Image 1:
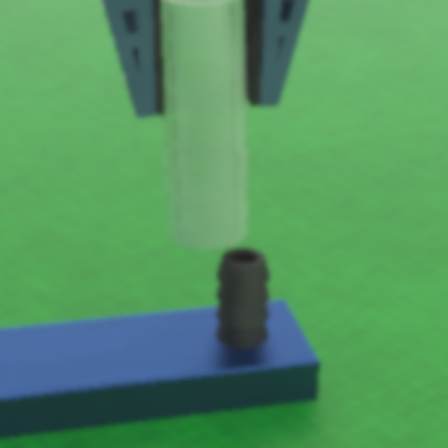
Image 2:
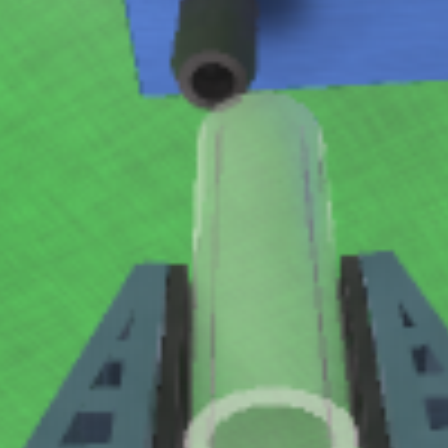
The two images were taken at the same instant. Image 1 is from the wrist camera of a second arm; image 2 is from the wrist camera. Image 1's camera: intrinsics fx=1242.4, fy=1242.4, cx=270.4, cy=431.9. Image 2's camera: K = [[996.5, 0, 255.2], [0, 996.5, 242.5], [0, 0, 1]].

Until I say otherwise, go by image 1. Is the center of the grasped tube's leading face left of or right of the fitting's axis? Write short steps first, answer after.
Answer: Leading end at [208, 232], fitting at [243, 257]
Gap along the axis ≈ 2.1 mm
Pushed straight on, it lands at [208, 241]
Its miss has a component of 35.9 px left
Scale that way ≈ 4.46 px/mm
Offset = 35.9 / 4.46 = 8.0 mm
So: left

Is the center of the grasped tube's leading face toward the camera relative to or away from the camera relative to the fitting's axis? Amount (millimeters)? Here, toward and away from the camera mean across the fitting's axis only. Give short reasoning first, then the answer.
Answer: Image 1: leading end at [208, 232], fitting at [243, 257]
Image 2: leading end at [260, 143], fitting at [212, 82]
Let g be the gap along the axis, d the offset away from image 1's camera, and s the offset to the right in image 1
s ≈ -8.1 mm
In image 1 it looks 5.3 mm out along the axis: 0.89 g + 0.45 d + 0.01 s = 5.3
In image 2 it looks 8.0 mm out along the axis: 0.53 g + 0.84 d - 0.05 s = 8.0
Solving: g = 2.2 mm, d = 7.7 mm
So: away, 7.7 mm

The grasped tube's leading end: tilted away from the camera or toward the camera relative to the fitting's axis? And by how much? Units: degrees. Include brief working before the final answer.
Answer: Leading end at [208, 232]
50 mm back along its center line: [200, 8]
If it were straight, that would be at [208, 8]
The difference has a component of 0.6 px toward the camera
At about 1.44 px/mm, that's 0.6 / 1.44 = 0.4 mm
Its tail end leans asin(0.4 / 50) = 0° that way
So: 0 degrees

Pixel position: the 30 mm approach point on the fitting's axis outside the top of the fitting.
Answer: [246, 127]

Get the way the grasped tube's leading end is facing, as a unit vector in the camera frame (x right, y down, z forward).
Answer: [0.00, 0.82, 0.58]

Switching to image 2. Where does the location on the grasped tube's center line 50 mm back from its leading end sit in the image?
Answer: [270, 418]

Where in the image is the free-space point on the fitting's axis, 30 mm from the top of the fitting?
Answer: [200, 220]

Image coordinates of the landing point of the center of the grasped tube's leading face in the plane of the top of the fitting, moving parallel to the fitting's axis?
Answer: [260, 135]

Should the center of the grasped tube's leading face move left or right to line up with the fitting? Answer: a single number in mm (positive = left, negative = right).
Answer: 7.2

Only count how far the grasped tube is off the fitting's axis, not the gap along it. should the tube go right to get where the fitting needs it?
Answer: no

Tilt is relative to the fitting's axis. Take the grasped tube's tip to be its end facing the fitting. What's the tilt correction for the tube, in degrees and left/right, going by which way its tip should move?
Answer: 2° right

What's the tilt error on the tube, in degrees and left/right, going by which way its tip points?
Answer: 2° left
